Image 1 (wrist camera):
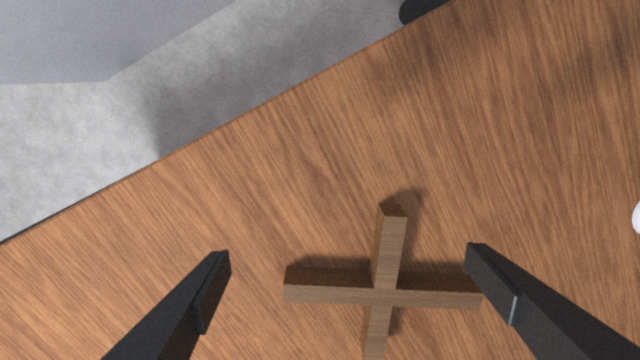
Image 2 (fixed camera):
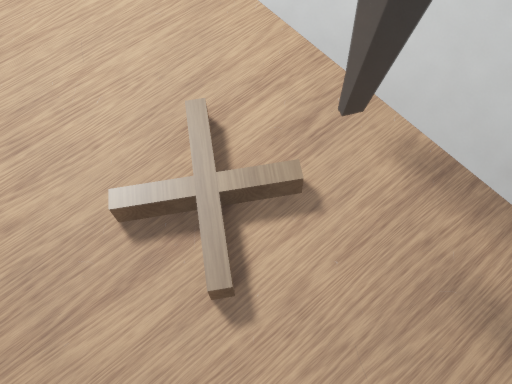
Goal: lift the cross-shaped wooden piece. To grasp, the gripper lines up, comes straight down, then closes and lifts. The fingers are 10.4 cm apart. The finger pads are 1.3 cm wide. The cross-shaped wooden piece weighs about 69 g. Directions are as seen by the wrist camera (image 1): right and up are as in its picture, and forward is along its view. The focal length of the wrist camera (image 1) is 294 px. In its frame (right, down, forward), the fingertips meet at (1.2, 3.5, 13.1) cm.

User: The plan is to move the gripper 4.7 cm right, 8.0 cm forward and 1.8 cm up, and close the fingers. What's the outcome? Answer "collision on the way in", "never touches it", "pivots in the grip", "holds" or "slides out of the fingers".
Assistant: never touches it

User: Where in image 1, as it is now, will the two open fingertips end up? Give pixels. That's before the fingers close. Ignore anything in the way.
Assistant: (329, 206) and (475, 201)

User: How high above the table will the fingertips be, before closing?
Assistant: 2.1 cm

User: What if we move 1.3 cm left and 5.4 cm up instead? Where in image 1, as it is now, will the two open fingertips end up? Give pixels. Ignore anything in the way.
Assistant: (200, 140) and (434, 133)

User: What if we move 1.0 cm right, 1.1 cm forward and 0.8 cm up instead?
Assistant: (259, 239) and (474, 232)

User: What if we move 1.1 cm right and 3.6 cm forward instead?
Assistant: (269, 243) and (452, 238)

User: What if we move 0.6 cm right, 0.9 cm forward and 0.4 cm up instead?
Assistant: (248, 248) and (468, 241)

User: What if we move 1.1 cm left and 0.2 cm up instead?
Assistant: (206, 257) and (440, 250)

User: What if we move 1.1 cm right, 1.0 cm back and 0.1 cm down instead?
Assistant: (249, 271) and (502, 264)

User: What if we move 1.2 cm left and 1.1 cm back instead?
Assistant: (193, 268) and (448, 261)

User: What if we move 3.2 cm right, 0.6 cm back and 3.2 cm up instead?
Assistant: (302, 191) and (548, 183)
